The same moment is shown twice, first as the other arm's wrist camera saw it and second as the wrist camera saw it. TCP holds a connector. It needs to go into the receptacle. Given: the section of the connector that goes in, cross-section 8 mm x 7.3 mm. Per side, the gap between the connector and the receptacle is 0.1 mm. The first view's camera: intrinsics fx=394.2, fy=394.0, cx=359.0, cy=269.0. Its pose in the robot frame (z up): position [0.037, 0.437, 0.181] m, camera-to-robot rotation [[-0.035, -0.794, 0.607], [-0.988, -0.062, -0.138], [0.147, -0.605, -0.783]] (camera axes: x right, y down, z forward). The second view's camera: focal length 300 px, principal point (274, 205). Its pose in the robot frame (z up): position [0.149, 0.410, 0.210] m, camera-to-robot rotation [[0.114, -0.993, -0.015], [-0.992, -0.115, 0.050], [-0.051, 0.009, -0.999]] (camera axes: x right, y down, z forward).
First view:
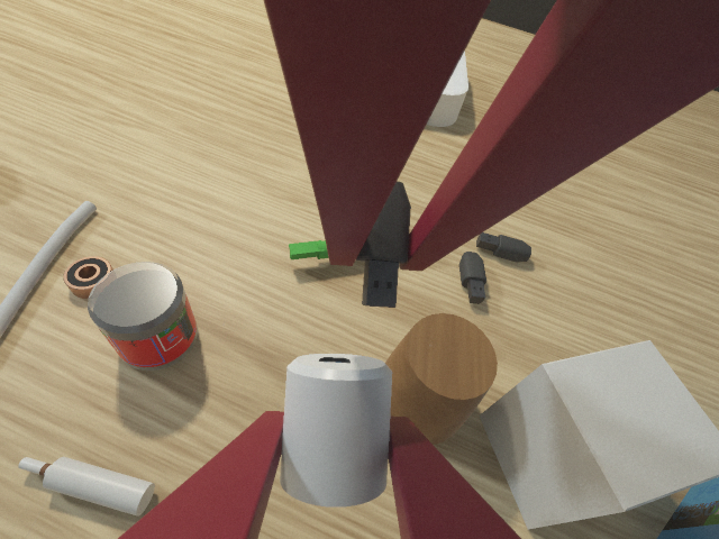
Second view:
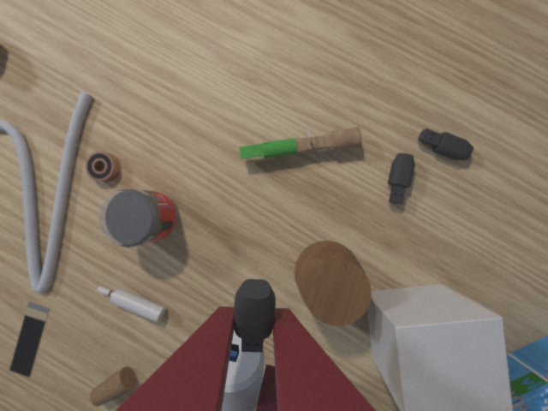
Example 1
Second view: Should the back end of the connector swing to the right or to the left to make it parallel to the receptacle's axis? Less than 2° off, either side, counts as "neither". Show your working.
Leading end at (252, 343)
30 mm back along its center line: (255, 294)
If it were straight, that would be at (254, 293)
The difference has a component of 1.2 px to the right
At about 3.03 px/mm, that's 1.2 / 3.03 = 0.4 mm
Its back end leans asin(0.4 / 30) = 1° that way, so its leading end points to the left
Answer: neither
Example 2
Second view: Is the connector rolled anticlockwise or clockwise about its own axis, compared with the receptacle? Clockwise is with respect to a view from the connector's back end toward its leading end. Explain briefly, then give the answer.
Across its leading end, its midline runs from (241, 342) to (262, 343)
Matched to the receptacle, that would run from (242, 340) to (262, 345)
So it's rolled about 13° anticlockwise
Answer: anticlockwise
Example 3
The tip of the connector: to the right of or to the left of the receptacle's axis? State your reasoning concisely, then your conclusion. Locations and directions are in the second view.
Leading end at (252, 343), receptacle at (229, 351)
Gap along the axis ≈ 15.0 mm
Pushed straight in, it lands at (251, 362)
Its miss has a component of 21.8 px to the right
Scale that way ≈ 2.38 px/mm
Offset = 21.8 / 2.38 = 9.2 mm
Answer: right
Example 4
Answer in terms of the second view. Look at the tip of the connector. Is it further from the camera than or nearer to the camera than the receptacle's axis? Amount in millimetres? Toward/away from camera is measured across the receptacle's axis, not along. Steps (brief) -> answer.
The second view: leading end at (252, 343), receptacle at (229, 351)
The first view: leading end at (376, 306), receptacle at (334, 359)
Let g be the gap along the axis, d the offset away from the second view's camera, and s the offset to the right in the second view
s ≈ 9.2 mm
In the second view it looks 2.0 mm out along the axis: 0.48 g + 0.87 d - 0.06 s = 2.0
In the first view it looks 14.3 mm out along the axis: 0.99 g + 0.16 d + 0.05 s = 14.3
Solving: g = 14.8 mm, d = -5.2 mm
Answer: 5.2 mm nearer
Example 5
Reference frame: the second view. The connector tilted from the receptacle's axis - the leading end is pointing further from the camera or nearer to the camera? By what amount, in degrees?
1° further
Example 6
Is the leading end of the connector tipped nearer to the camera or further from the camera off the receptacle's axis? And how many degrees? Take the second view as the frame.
1° further
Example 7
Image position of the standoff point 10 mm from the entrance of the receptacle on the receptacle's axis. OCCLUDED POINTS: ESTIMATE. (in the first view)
(337, 322)
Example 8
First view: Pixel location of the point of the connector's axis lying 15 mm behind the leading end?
(380, 249)
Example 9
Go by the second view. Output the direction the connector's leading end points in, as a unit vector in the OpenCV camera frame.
[-0.08, 0.81, 0.58]
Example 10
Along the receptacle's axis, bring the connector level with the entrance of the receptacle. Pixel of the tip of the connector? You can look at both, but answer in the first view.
(373, 363)
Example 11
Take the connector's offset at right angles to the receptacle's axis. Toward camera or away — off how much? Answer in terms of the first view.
2.0 mm toward the camera.
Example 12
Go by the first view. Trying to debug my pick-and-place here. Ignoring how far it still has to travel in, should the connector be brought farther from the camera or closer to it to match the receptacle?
Farther
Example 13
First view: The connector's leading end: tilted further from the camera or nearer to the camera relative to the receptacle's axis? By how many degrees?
0°
